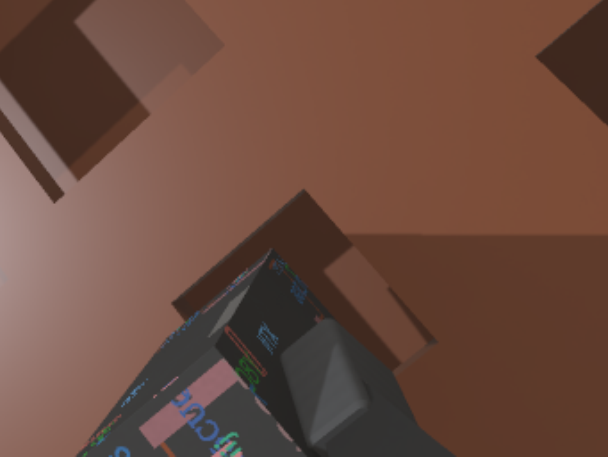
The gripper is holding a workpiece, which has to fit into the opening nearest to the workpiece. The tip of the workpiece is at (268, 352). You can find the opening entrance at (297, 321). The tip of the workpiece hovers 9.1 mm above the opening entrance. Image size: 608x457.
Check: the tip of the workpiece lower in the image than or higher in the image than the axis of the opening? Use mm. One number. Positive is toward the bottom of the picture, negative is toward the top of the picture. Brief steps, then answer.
Tip at (268, 352), opening at (297, 321)
Gap along the axis ≈ 9.1 mm
Pushed straight in, it lands at (280, 341)
Its miss has a component of 20.5 px toward the bottom of the picture
Scale that way ≈ 6.46 px/mm
Offset = 20.5 / 6.46 = 3.2 mm
Answer: 3.2
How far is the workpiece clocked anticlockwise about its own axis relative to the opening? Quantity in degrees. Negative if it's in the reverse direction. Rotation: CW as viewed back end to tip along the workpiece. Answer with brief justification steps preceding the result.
Across its tip, its midline runs from (218, 293) to (320, 413)
Matched to the opening, that would run from (218, 293) to (320, 413)
So it's rolled about 0°
Answer: 0
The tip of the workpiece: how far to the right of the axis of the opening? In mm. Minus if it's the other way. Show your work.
Tip at (268, 352), opening at (297, 321)
Gap along the axis ≈ 9.1 mm
Pushed straight in, it lands at (280, 341)
Its miss has a component of 18.1 px to the left
Scale that way ≈ 6.31 px/mm
Offset = 18.1 / 6.31 = 2.9 mm
Answer: -2.9
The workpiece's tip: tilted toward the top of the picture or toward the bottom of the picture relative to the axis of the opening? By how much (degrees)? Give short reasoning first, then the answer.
Tip at (268, 352)
30 mm back along its center line: (237, 430)
If it were straight, that would be at (220, 402)
The difference has a component of 26.1 px toward the bottom of the picture
At about 8.59 px/mm, that's 26.1 / 8.59 = 3.0 mm
Its back end leans asin(3.0 / 30) = 6° that way, so its tip points toward the top of the picture
Answer: 6° up
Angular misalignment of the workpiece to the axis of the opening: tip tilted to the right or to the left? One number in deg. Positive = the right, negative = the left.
-4
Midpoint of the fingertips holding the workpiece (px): (239, 443)
